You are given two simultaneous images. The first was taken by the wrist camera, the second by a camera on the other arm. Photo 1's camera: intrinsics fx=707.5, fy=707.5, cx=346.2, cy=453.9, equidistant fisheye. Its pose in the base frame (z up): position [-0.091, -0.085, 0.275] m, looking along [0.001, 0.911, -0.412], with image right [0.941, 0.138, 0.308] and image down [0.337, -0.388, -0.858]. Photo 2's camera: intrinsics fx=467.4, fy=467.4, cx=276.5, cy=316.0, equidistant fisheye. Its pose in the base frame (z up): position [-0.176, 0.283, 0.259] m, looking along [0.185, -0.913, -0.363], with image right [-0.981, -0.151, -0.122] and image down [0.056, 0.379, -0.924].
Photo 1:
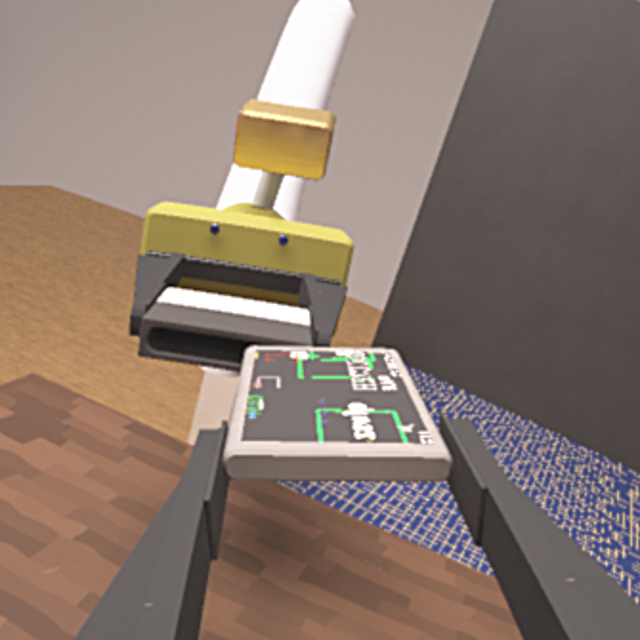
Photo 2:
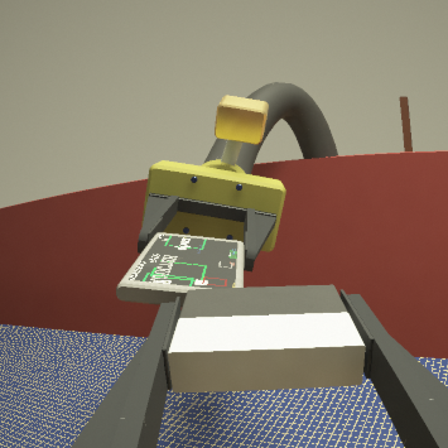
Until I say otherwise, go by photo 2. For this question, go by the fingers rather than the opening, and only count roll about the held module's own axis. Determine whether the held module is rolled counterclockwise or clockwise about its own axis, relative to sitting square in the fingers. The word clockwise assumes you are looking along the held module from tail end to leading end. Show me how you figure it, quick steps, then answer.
Across its leading end, its midline runs from [118, 292] to [240, 305]
Square in the fingers, that would run from [118, 289] to [240, 309]
So it's rolled about 4° clockwise
Final answer: clockwise
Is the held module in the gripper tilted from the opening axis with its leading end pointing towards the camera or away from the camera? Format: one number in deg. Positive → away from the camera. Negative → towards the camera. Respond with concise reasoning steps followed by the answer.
Leading end at [178, 299]
50 mm back along its center line: [192, 260]
If it were straight, that would be at [192, 260]
The difference has a component of 0.0 px away from the camera
At about 2.01 px/mm, that's 0.0 / 2.01 = 0.0 mm
Its tail end leans asin(0.0 / 50) = 0° that way
Final answer: 0
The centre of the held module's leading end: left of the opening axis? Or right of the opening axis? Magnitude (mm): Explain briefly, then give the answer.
Leading end at [178, 299], opening at [261, 303]
Gap along the axis ≈ 0.2 mm
Pushed straight in, it lands at [178, 299]
Its miss has a component of 83.2 px left
Scale that way ≈ 2.68 px/mm
Offset = 83.2 / 2.68 = 31.0 mm
Final answer: left, 31.0 mm
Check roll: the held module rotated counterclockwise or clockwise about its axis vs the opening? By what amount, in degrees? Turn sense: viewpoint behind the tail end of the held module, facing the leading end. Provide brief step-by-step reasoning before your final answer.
Across its leading end, its midline runs from [118, 292] to [240, 305]
Matched to the opening, that would run from [118, 301] to [240, 296]
So it's rolled about 9° counterclockwise
Final answer: counterclockwise, 9°
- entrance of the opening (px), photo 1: [223, 350]
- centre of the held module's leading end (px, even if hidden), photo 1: [322, 357]
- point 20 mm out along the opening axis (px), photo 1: [217, 368]
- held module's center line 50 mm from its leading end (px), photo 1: [330, 413]
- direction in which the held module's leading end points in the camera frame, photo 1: [-0.08, -0.41, 0.91]
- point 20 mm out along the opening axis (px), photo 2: [260, 284]
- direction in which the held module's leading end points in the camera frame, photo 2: [0.06, 0.40, -0.91]
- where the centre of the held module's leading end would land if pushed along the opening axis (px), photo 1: [322, 357]
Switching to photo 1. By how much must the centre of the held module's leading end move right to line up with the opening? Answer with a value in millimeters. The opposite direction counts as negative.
-31.2
